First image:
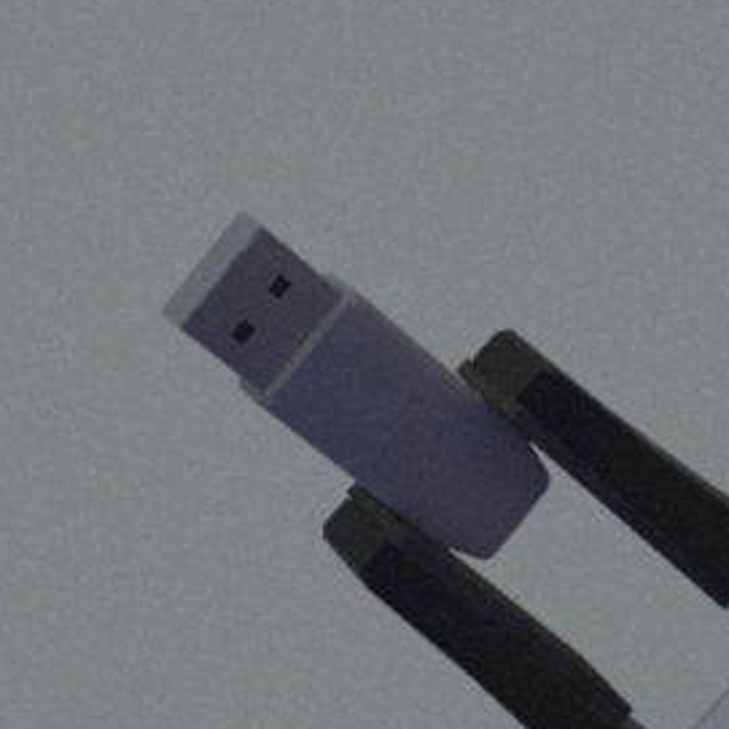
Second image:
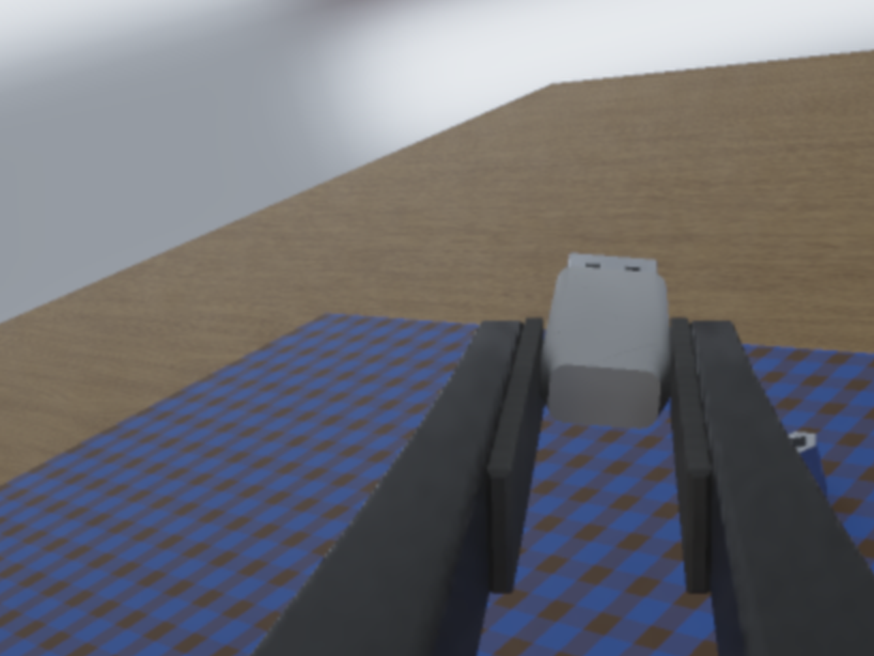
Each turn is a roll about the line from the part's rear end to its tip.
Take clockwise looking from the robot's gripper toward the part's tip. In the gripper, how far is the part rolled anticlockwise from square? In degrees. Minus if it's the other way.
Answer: -5
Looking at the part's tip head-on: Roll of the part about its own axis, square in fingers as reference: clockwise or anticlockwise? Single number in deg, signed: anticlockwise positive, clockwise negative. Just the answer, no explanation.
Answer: 5
